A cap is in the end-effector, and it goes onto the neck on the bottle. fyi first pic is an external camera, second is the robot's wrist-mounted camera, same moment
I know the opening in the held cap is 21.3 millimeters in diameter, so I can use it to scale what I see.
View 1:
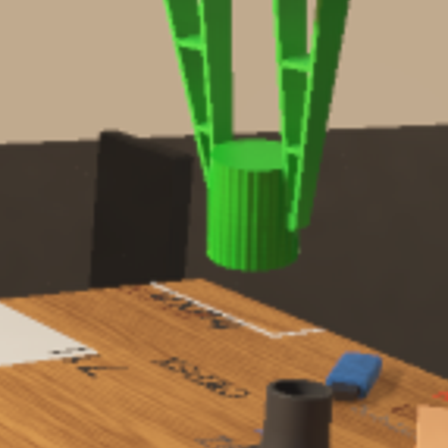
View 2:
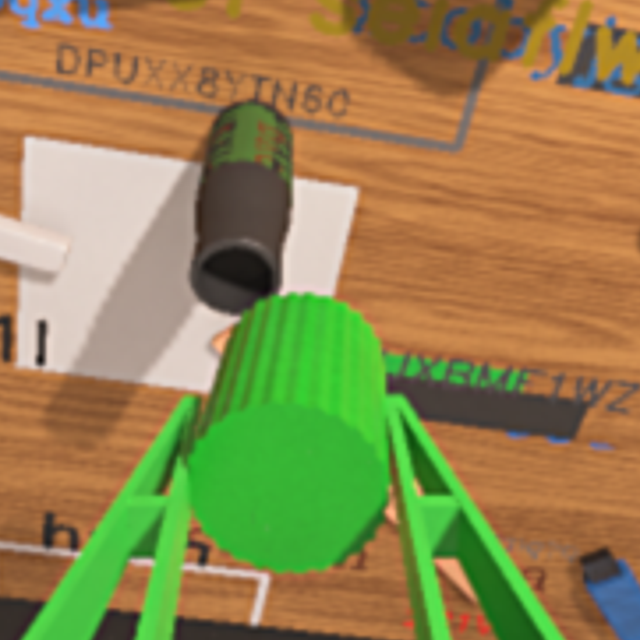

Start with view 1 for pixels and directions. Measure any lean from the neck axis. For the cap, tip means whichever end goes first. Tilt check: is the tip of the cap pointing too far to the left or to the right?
right

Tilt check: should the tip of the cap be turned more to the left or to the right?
left

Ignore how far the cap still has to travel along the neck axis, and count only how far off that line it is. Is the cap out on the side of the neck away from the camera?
Yes

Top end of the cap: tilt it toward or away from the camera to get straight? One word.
away

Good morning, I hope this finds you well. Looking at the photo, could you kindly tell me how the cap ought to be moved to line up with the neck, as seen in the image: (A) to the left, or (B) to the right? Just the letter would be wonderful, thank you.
B

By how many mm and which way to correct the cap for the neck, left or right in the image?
17.2 mm right

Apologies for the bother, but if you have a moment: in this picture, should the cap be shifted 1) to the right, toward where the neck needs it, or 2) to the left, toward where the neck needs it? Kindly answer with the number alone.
1
